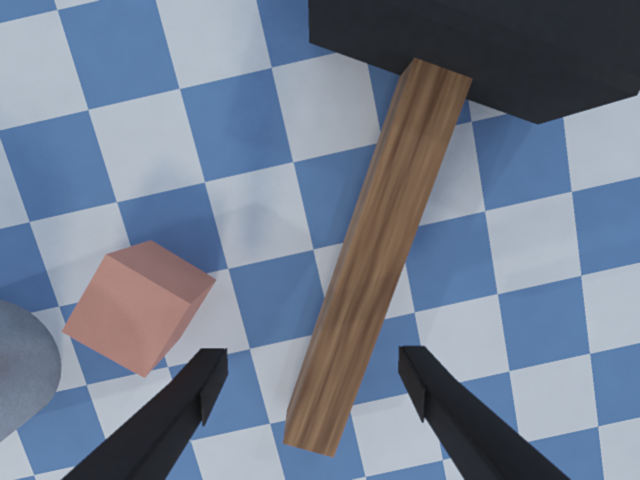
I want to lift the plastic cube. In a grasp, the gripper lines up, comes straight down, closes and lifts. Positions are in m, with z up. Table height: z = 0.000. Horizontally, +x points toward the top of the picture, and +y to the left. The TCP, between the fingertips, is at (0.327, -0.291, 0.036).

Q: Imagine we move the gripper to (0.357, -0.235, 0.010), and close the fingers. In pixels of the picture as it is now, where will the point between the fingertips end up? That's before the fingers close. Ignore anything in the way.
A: (177, 260)

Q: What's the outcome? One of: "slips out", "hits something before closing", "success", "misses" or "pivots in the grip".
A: slips out

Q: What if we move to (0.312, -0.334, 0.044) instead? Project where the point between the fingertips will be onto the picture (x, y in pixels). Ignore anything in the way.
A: (440, 412)

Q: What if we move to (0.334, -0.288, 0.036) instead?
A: (305, 341)
